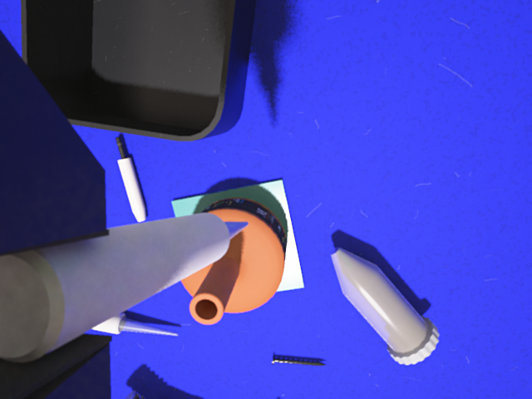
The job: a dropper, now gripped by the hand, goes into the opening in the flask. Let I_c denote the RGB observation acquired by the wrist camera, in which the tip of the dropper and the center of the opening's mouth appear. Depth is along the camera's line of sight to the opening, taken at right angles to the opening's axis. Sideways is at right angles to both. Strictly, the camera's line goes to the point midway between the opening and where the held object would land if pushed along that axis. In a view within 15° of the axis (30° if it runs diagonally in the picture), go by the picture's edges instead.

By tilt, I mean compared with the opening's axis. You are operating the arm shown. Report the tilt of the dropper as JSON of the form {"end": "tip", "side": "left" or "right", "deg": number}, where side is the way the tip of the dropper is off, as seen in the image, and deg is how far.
{"end": "tip", "side": "right", "deg": 11}

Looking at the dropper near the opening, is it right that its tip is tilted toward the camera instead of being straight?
No

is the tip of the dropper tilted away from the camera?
yes

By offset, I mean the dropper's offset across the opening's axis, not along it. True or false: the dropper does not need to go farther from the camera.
False
